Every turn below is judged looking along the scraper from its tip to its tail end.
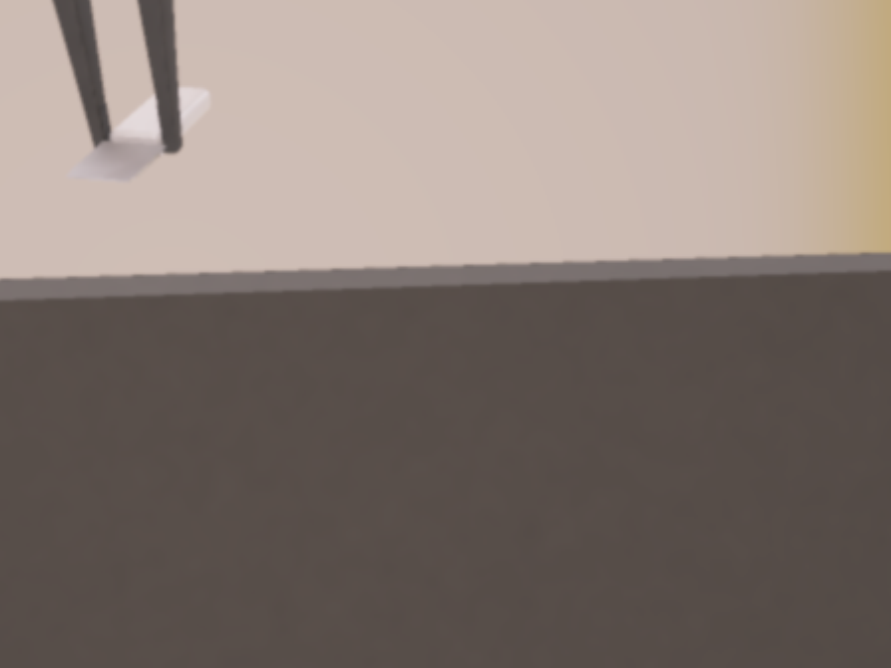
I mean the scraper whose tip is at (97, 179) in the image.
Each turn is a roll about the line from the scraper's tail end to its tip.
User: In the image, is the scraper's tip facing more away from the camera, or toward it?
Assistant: Toward

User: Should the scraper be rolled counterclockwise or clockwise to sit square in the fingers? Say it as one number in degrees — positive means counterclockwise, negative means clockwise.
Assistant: 5.6
